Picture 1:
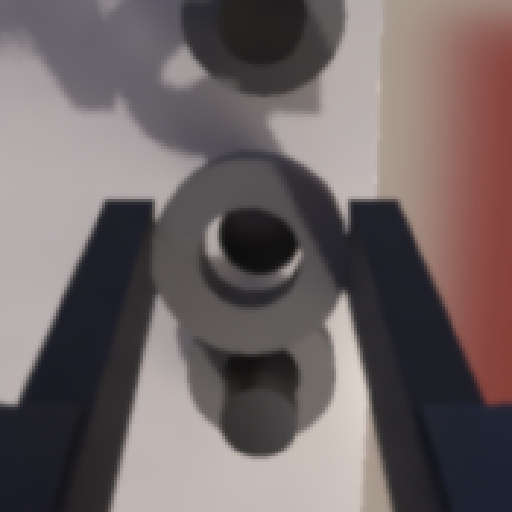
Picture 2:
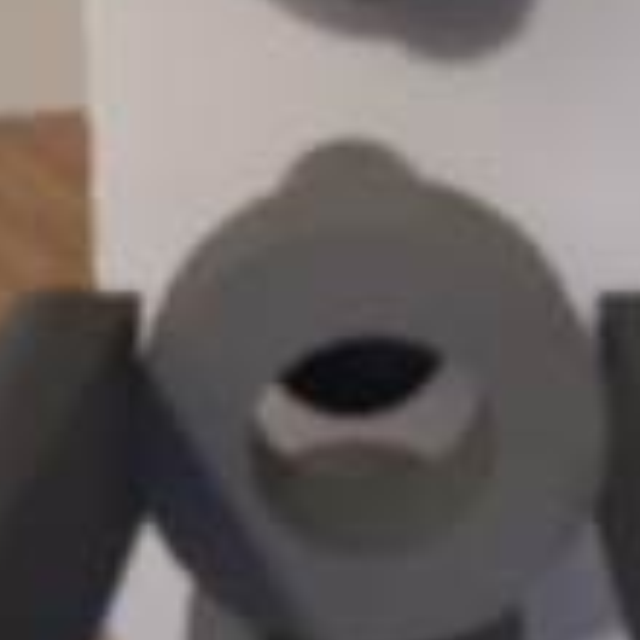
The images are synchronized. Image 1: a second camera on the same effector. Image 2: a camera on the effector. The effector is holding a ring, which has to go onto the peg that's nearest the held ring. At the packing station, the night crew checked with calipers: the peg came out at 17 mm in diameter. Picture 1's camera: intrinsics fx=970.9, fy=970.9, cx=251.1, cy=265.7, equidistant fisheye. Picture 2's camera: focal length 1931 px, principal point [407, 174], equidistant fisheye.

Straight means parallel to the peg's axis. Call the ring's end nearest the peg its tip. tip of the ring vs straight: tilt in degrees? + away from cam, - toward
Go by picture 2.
-4°

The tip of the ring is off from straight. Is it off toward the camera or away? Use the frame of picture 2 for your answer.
toward

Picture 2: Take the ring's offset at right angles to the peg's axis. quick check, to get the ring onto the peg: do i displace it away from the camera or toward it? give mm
toward the camera, 1 mm

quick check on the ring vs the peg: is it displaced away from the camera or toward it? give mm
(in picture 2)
away from the camera, 1 mm

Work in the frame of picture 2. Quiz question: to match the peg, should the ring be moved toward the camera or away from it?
Toward it

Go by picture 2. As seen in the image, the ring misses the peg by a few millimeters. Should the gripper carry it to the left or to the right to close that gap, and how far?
To the left, 1 mm
